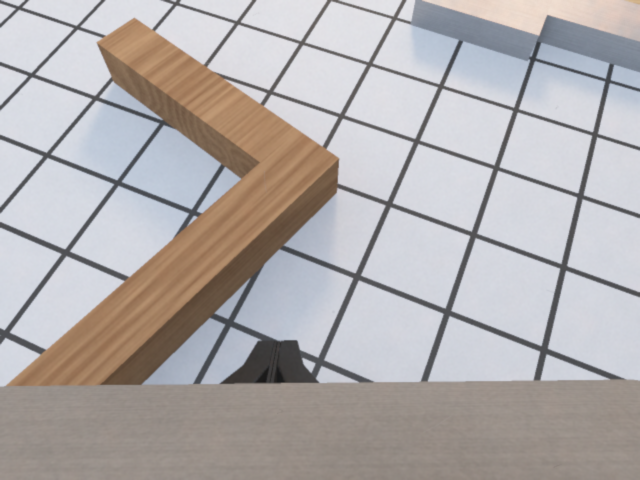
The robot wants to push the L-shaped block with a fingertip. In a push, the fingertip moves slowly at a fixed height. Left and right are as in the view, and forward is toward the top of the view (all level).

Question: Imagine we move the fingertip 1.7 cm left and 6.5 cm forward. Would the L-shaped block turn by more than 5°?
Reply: Yes

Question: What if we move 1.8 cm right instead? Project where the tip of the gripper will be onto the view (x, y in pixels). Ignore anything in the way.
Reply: [340, 365]

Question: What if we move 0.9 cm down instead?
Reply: [279, 373]

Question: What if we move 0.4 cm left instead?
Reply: [263, 365]
